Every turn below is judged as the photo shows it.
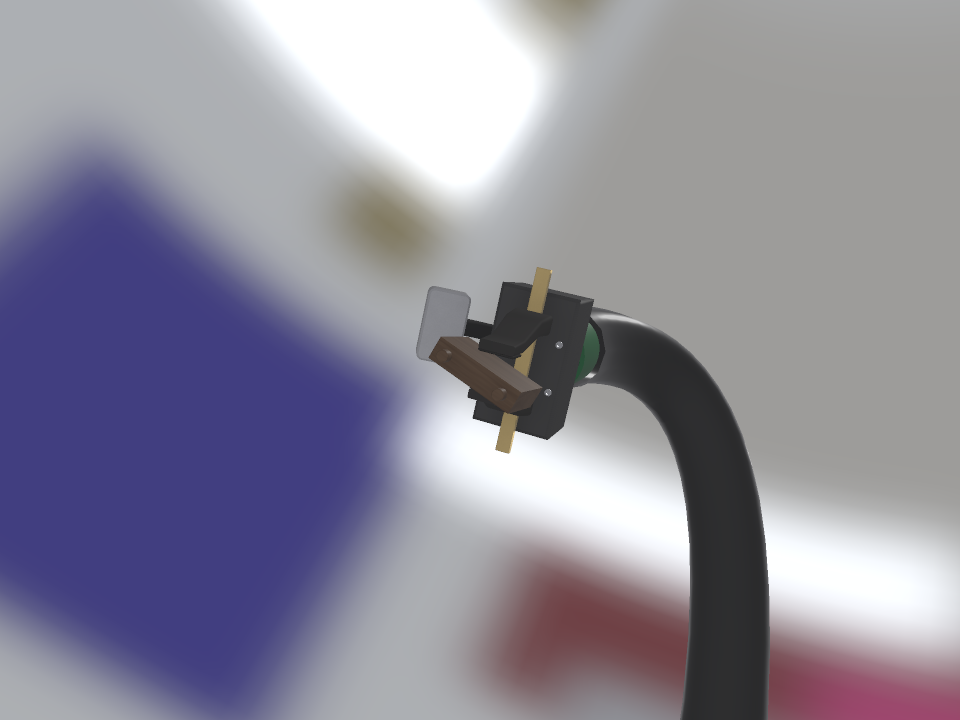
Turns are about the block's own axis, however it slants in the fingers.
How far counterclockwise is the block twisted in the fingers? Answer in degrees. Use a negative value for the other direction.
-19
